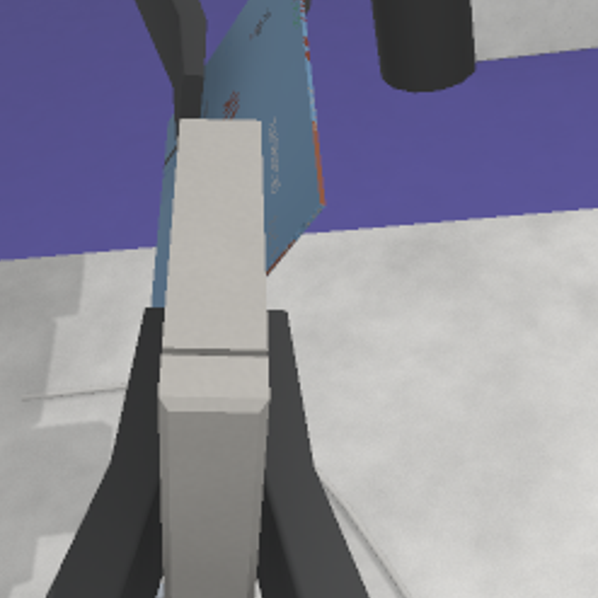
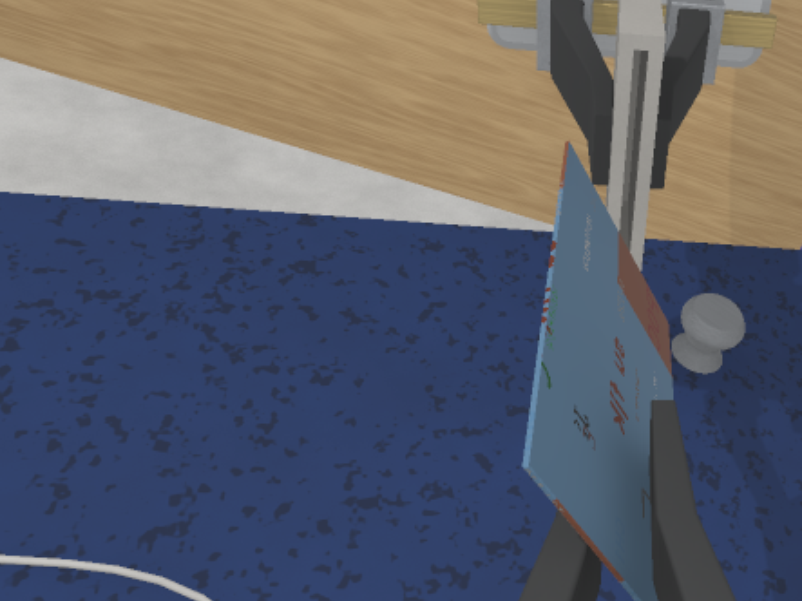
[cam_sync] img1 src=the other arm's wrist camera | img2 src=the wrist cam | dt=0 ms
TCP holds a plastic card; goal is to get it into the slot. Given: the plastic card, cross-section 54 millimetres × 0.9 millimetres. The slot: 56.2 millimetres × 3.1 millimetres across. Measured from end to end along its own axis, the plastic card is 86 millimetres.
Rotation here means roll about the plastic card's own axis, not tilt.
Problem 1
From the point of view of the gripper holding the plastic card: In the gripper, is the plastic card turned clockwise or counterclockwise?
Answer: counterclockwise
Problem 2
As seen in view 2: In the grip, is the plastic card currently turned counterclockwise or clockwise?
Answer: counterclockwise
